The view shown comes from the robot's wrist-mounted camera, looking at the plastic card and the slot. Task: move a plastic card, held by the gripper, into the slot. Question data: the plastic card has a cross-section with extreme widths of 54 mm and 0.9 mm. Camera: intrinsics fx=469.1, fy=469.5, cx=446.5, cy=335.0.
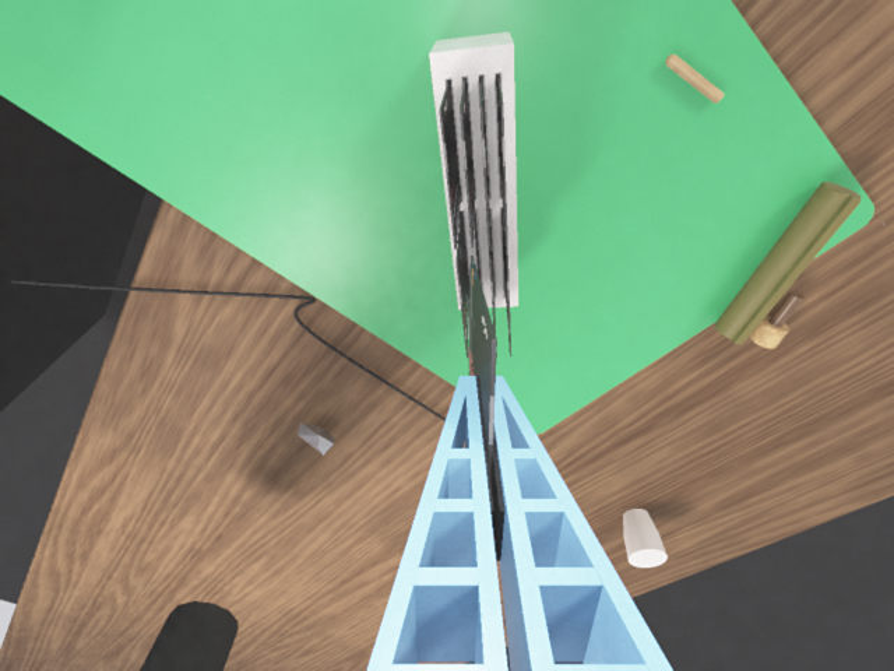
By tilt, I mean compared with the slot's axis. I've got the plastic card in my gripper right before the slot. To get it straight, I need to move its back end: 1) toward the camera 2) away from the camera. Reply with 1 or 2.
2
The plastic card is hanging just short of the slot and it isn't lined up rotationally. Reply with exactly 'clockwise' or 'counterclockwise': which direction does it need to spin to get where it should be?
counterclockwise
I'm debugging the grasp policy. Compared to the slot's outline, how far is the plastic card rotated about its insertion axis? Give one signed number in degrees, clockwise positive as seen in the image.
6°
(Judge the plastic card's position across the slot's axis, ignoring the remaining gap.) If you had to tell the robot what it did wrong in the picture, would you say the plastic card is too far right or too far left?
I'd say it's too far left.
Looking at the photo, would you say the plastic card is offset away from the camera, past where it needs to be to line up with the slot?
No
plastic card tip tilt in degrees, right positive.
-3
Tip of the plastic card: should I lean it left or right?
Right.
